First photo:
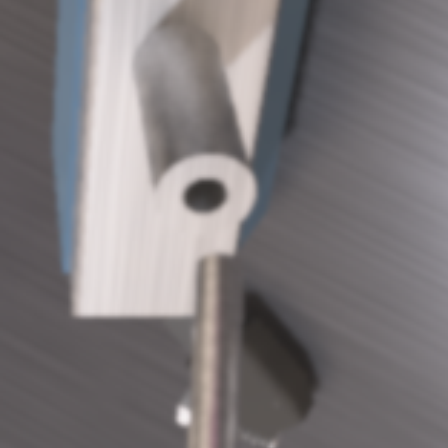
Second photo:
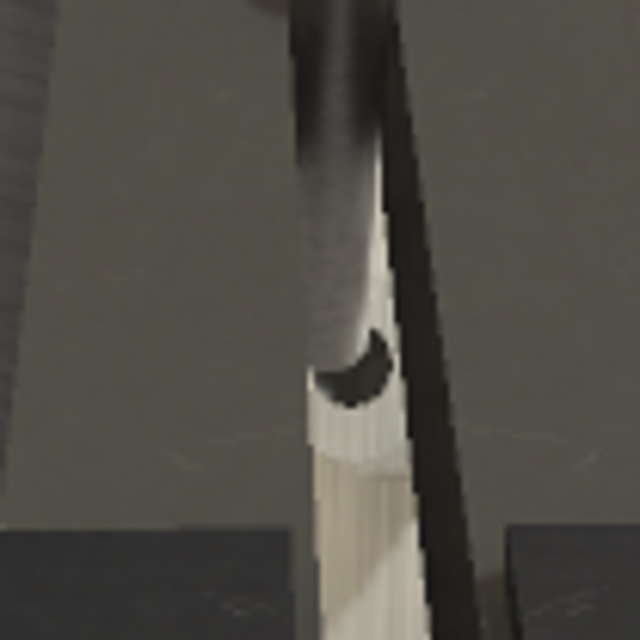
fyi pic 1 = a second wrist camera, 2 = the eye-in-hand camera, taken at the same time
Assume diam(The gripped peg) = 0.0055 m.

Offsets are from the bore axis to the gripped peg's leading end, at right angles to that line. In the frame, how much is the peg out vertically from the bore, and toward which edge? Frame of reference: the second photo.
0.8 mm, toward the top edge

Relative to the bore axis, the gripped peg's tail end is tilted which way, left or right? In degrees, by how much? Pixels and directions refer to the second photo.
right, 8°

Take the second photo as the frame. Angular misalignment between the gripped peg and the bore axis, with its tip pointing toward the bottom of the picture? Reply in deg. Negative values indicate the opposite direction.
16

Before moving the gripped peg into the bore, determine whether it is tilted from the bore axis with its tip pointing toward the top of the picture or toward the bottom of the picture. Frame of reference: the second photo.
down

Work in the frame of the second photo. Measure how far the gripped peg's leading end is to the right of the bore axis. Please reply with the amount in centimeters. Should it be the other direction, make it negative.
-0.03
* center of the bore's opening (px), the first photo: [205, 196]
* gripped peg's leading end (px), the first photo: [219, 261]
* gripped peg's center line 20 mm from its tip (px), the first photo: [214, 417]
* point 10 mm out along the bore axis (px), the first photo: [216, 249]
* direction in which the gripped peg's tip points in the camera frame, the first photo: [0.03, -0.87, 0.49]
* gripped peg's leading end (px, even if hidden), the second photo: [324, 336]
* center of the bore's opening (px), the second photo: [350, 364]
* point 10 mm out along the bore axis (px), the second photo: [331, 351]
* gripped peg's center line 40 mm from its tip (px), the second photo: [336, 57]
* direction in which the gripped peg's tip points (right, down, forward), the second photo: [0.03, 0.58, 0.82]
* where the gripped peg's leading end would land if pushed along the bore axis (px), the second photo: [346, 351]
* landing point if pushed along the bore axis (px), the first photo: [207, 201]

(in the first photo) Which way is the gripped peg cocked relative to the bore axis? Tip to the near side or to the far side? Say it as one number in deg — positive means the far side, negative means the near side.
-14

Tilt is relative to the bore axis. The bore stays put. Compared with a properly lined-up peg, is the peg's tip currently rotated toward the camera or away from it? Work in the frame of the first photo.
The tip is rotated 14° toward the camera.

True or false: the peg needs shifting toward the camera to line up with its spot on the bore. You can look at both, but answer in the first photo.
True

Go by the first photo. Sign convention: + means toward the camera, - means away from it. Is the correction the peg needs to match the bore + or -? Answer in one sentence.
The correction is +.
